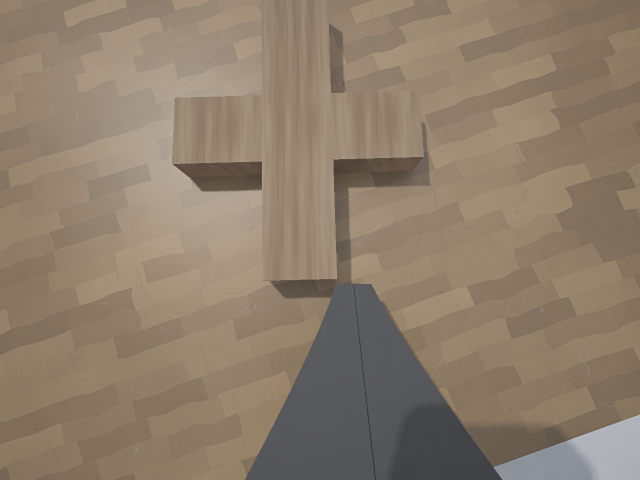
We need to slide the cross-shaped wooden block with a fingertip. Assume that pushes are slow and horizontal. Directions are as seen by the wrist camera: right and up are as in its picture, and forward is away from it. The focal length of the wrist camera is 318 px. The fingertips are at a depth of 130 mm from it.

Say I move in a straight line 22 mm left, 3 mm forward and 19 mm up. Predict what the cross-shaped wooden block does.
It slides, and turns clockwise by about 15° (seen from above).
